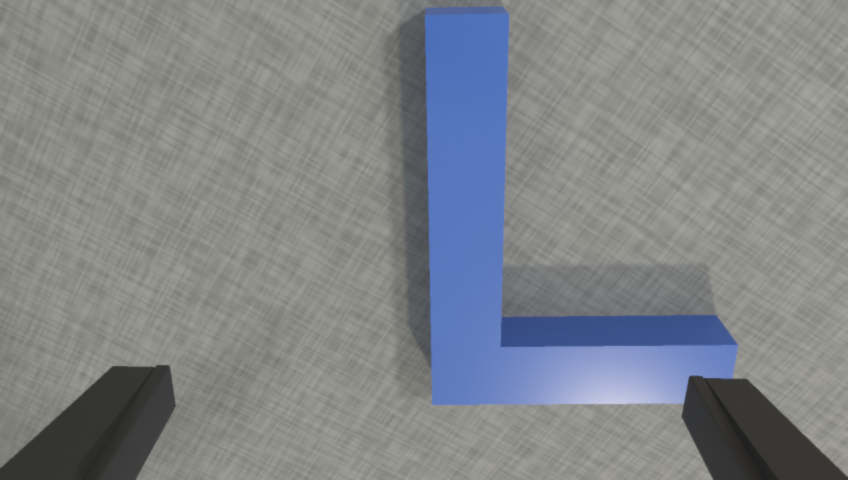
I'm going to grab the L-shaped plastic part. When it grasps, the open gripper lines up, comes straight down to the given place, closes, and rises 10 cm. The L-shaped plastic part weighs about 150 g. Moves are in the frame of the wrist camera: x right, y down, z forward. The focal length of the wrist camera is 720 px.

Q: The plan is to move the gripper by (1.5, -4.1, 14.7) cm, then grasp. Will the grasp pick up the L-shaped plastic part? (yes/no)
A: yes

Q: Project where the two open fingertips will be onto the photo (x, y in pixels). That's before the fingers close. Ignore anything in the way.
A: (349, 196) and (581, 200)

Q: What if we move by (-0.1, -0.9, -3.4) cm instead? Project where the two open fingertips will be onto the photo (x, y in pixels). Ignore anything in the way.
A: (73, 365) and (779, 379)

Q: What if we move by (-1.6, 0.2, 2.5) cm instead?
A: (138, 370) and (562, 379)
